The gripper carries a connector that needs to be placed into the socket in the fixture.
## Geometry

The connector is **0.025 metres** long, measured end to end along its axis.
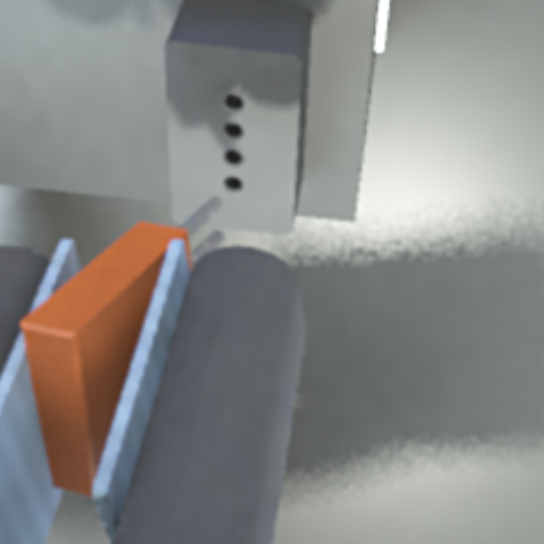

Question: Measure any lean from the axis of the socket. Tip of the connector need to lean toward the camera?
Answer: Yes
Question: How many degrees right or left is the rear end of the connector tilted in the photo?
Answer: 19° left.
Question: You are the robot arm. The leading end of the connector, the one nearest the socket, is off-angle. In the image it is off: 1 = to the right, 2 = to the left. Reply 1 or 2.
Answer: 1
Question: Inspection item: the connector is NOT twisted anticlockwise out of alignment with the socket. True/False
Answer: False
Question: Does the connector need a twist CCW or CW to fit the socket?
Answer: It needs an 8° twist CW.
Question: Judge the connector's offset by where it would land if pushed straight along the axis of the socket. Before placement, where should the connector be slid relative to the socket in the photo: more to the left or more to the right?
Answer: It should be slid more to the left.
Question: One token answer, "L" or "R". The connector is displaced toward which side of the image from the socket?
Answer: R
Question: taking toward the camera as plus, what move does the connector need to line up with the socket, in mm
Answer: +2.8 mm
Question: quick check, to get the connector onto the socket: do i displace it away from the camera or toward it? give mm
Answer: toward the camera, 2.8 mm
